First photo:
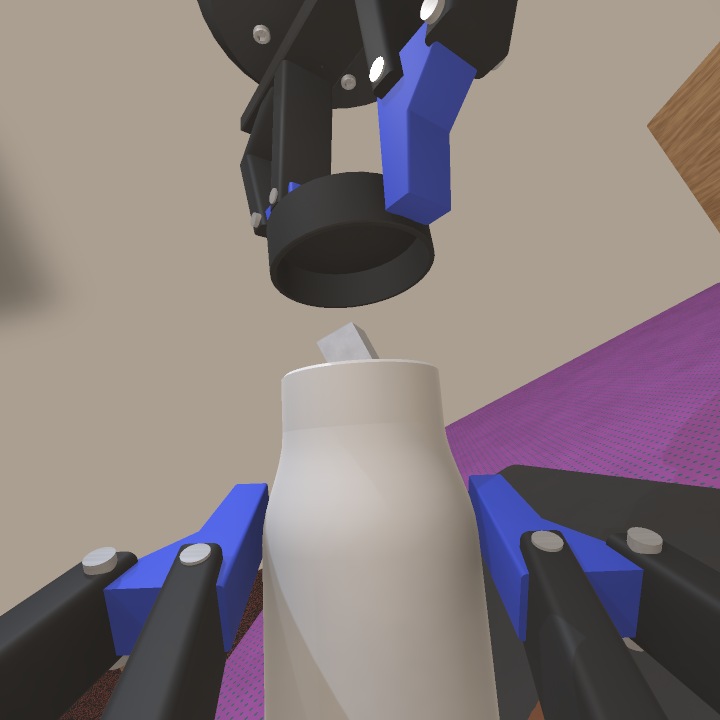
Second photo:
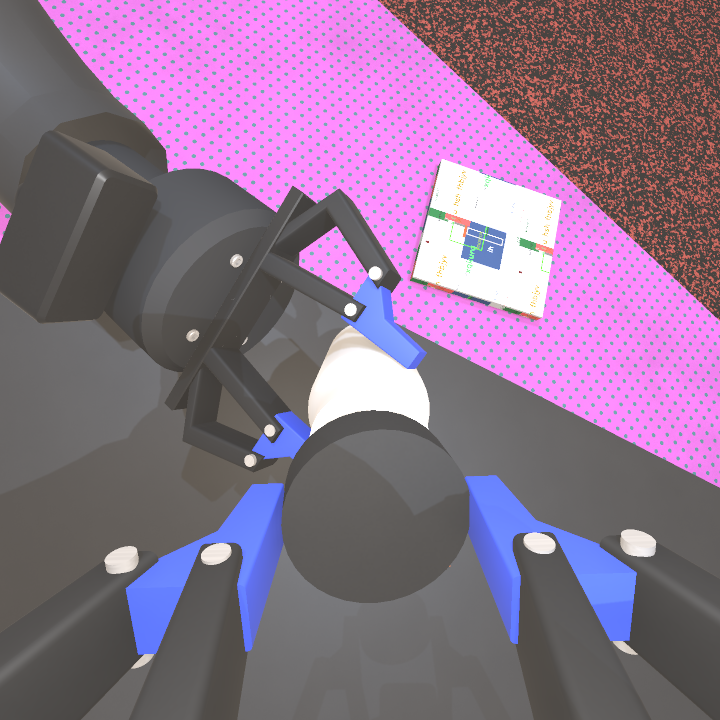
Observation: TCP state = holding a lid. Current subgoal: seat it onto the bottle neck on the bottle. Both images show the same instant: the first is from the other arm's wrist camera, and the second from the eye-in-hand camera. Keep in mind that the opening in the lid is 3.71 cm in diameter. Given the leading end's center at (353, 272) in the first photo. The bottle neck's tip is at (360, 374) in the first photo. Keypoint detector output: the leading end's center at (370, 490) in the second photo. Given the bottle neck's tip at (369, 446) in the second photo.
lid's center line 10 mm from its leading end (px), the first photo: (348, 237)
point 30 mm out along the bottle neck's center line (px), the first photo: (352, 254)
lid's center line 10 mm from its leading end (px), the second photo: (377, 514)
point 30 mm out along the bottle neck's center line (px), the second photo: (371, 501)
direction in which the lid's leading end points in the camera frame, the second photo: [-0.12, -0.21, 0.97]
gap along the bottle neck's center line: 25.2 mm
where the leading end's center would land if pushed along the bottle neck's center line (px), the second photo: (369, 446)
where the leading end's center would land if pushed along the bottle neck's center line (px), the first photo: (359, 374)
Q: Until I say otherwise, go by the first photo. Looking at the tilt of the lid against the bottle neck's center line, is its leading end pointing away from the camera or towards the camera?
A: towards
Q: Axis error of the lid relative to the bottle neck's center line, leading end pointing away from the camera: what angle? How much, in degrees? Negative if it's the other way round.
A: -6
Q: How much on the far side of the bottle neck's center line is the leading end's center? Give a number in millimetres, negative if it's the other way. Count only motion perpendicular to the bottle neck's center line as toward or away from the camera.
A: -0.2
